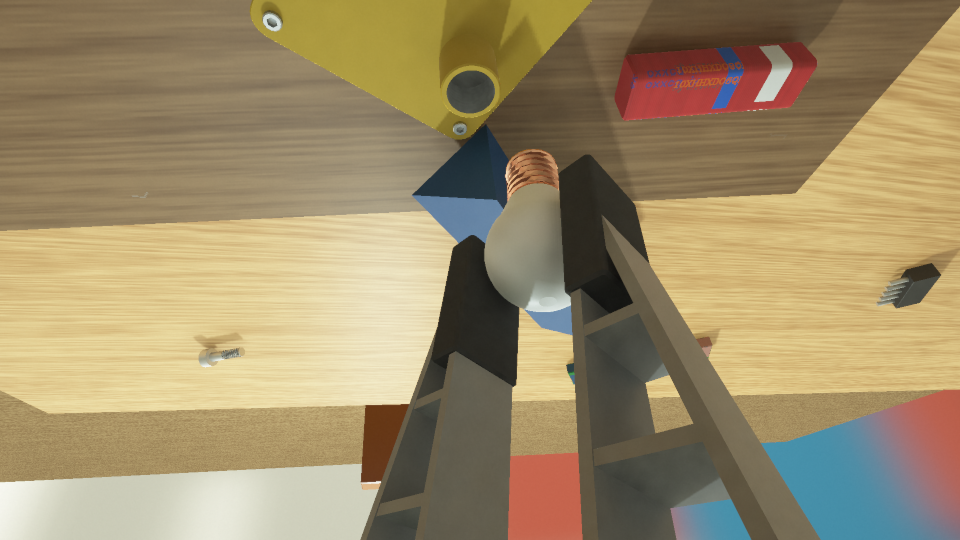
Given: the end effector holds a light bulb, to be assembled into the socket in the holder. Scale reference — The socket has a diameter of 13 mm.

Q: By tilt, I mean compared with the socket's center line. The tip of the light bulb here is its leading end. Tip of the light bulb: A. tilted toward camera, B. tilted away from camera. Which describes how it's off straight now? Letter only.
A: B
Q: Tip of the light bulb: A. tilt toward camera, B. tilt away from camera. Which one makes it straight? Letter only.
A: A
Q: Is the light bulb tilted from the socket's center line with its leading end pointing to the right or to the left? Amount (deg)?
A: Right, 3°
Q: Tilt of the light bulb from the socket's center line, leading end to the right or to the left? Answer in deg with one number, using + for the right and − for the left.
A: 3
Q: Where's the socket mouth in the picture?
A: (470, 92)
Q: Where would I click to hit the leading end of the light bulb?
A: (530, 168)
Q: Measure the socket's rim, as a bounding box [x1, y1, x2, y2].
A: [446, 70, 494, 113]
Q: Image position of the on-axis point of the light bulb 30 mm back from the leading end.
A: (544, 271)
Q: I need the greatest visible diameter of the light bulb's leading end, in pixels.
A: 51 px
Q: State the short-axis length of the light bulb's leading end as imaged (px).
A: 39 px
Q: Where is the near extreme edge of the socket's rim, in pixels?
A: (466, 70)
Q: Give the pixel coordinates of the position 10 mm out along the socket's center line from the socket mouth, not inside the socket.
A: (473, 116)
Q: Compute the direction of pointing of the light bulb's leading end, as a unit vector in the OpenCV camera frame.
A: [-0.01, -0.79, 0.62]
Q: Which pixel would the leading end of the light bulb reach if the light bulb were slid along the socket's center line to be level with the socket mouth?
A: (514, 89)
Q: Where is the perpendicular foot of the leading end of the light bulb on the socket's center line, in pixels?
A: (480, 172)
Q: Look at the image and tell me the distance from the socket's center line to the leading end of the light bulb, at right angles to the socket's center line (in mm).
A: 11.7 mm
